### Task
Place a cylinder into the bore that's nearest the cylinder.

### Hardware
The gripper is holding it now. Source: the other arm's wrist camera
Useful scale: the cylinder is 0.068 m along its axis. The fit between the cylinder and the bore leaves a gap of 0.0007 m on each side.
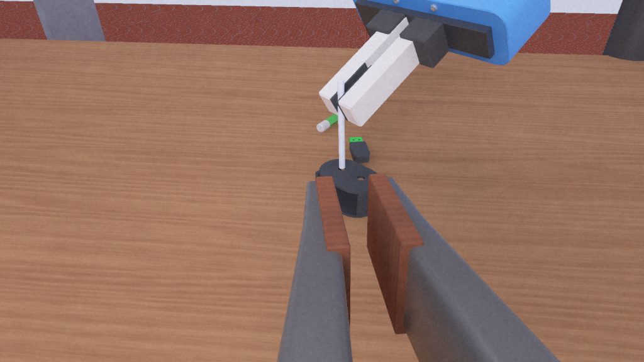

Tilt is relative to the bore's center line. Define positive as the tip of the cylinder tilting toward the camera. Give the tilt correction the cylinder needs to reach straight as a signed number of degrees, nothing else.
-3
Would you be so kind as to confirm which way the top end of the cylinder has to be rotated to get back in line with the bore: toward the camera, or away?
Toward
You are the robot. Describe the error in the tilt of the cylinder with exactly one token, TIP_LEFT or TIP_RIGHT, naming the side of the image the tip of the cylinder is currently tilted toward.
TIP_RIGHT
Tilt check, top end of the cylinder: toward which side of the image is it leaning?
Left
